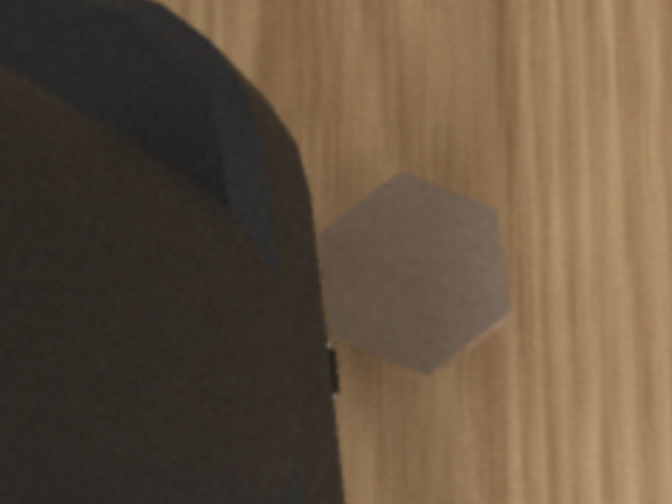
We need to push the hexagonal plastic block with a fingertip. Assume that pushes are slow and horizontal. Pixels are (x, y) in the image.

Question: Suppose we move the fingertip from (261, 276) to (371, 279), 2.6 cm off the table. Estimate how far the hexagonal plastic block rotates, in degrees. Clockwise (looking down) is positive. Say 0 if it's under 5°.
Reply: 0
